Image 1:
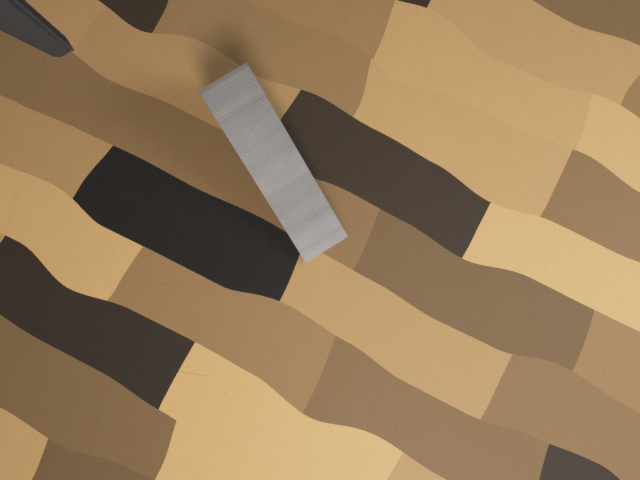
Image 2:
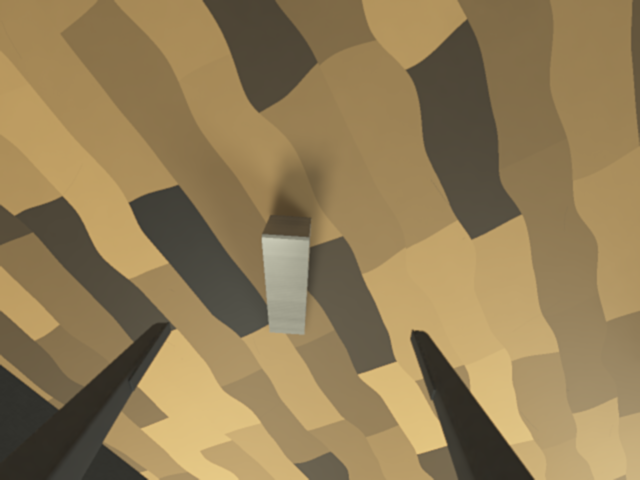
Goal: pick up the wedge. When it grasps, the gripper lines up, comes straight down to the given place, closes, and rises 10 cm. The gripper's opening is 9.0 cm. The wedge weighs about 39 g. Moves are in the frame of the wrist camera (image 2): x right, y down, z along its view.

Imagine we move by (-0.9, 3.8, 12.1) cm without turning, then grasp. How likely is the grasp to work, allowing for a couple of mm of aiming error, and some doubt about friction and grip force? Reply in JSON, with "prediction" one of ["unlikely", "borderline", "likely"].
{"prediction": "unlikely"}

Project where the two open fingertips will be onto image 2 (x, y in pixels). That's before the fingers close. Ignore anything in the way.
(234, 332) and (352, 336)
